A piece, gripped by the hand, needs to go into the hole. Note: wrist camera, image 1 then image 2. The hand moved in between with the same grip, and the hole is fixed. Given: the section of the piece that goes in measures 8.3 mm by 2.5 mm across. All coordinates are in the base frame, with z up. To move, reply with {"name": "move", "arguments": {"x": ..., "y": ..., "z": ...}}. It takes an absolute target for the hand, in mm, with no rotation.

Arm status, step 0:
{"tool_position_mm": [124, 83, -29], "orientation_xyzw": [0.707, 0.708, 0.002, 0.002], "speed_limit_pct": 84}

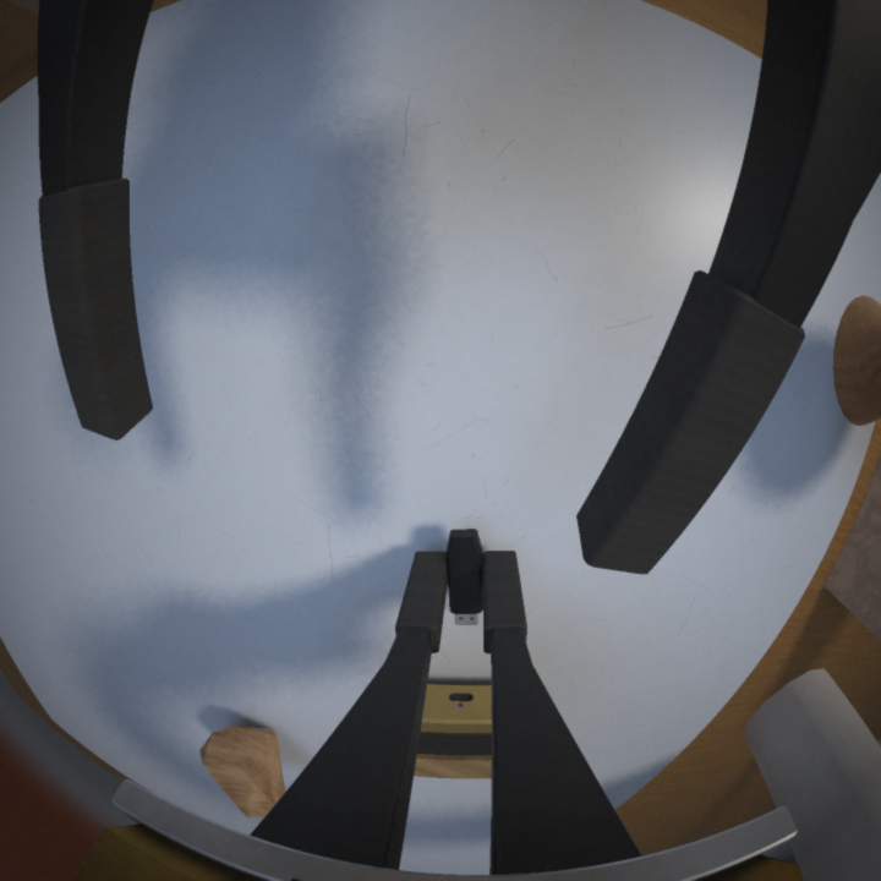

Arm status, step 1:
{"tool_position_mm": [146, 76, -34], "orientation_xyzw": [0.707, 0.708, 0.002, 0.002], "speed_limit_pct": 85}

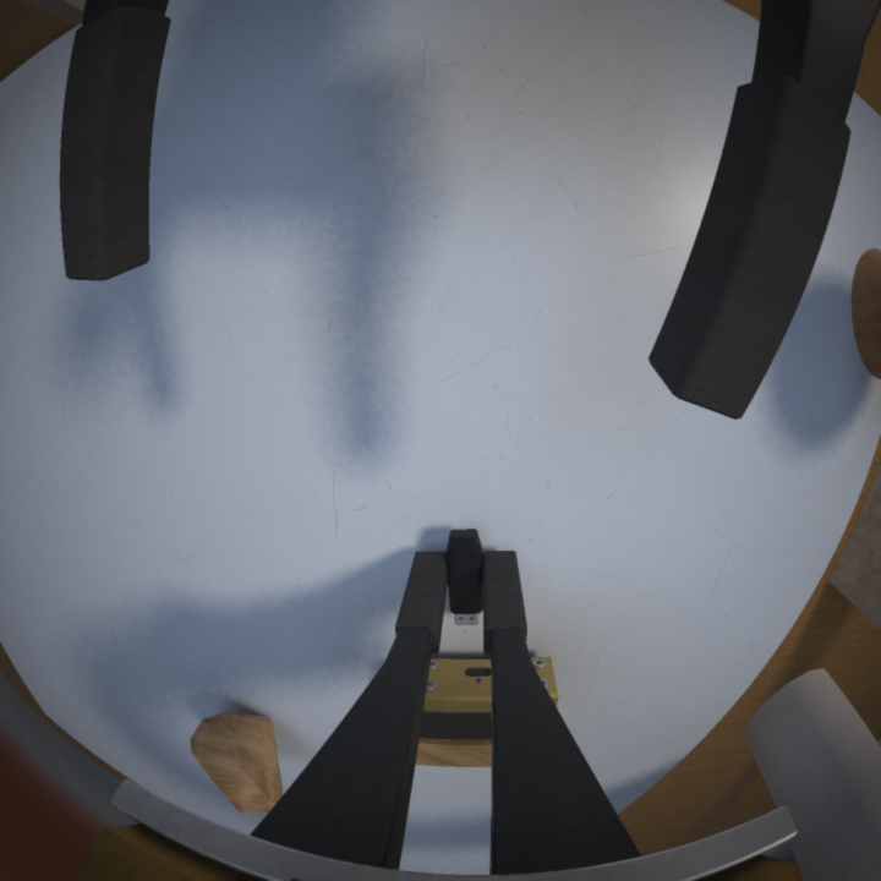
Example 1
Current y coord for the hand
76
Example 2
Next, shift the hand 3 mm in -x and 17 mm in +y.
{"name": "move", "arguments": {"x": 143, "y": 93, "z": -34}}
